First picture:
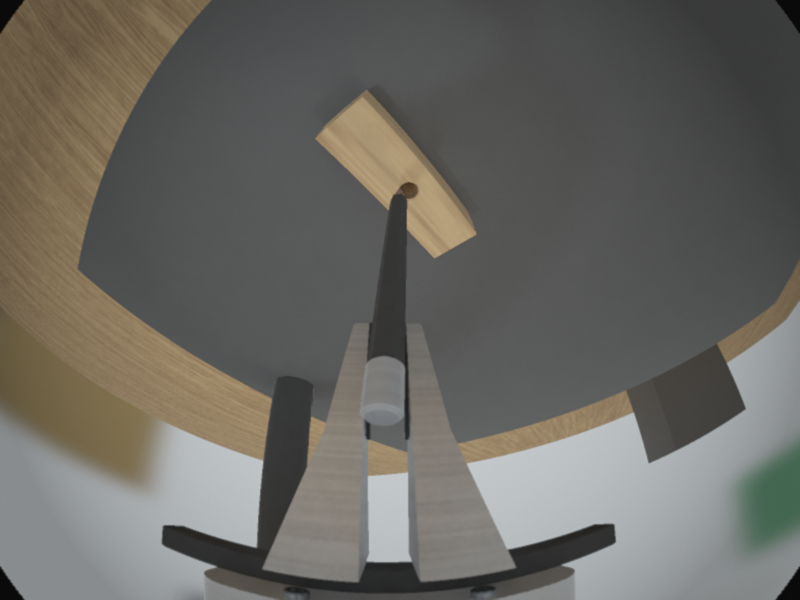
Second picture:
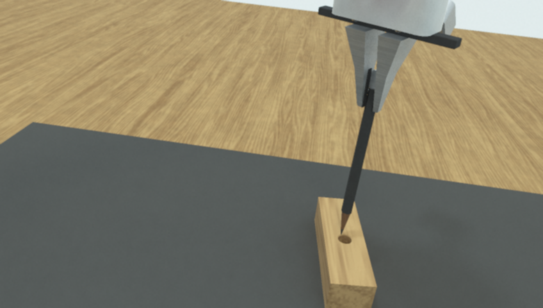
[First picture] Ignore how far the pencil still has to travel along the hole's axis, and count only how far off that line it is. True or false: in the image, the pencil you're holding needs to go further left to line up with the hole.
False

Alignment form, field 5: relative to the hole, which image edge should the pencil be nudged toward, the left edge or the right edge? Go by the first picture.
Right edge

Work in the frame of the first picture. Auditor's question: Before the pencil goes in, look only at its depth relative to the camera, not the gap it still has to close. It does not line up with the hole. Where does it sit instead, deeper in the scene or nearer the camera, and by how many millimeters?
Nearer the camera, 2.7 mm

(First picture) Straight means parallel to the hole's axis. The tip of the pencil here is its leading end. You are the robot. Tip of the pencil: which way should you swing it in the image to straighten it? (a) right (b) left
b

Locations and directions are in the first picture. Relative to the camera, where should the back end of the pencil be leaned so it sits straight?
Away from the camera

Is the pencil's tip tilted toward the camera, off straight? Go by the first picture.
No.

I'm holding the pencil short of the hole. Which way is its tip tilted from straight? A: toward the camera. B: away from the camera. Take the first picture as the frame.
B
